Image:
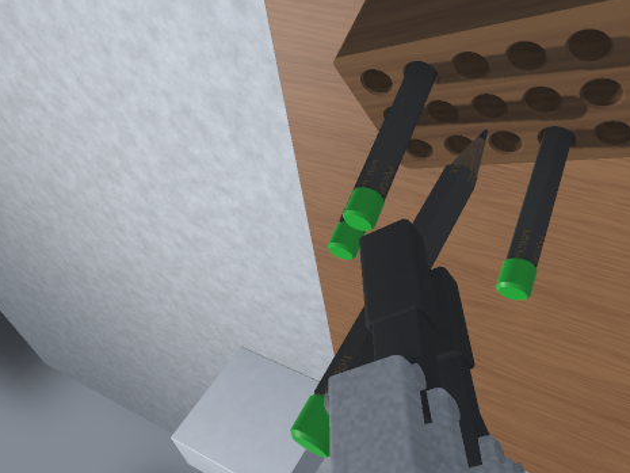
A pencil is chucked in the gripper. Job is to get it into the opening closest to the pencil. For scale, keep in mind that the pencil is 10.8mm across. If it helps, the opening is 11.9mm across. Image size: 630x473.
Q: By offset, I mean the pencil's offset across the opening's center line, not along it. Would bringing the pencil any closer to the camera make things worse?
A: No
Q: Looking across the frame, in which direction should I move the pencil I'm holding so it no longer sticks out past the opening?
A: To the right.
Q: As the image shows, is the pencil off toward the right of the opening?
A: No
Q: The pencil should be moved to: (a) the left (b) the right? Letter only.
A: b
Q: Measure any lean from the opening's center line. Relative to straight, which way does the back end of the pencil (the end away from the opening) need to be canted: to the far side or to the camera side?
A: Far side
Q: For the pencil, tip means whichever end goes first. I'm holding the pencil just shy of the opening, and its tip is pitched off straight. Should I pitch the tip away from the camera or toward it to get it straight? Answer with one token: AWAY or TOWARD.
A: TOWARD
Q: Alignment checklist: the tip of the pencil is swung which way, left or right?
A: right
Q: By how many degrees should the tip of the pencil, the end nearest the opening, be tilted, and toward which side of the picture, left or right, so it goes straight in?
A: 7° to the left
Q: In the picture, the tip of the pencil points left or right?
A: right
